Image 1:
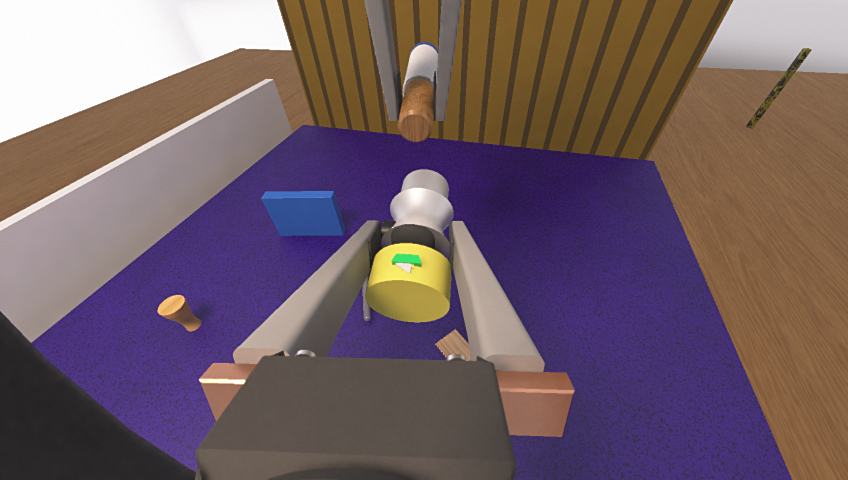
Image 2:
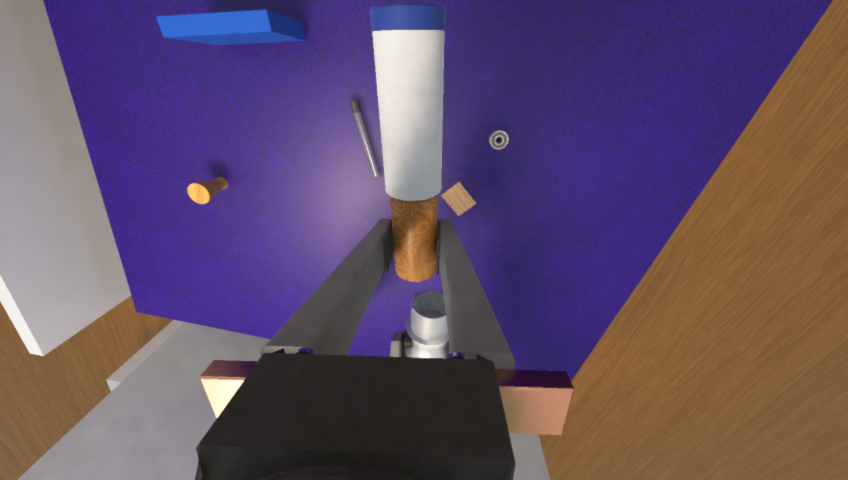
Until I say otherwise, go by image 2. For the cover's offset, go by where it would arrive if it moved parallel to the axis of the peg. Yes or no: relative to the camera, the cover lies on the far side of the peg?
Yes
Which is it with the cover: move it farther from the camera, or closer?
Move it closer to the camera, 16.4 mm.
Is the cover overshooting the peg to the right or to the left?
right
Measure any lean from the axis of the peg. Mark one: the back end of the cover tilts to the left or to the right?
left
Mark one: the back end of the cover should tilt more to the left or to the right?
right
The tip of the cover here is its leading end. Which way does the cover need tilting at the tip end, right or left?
Left
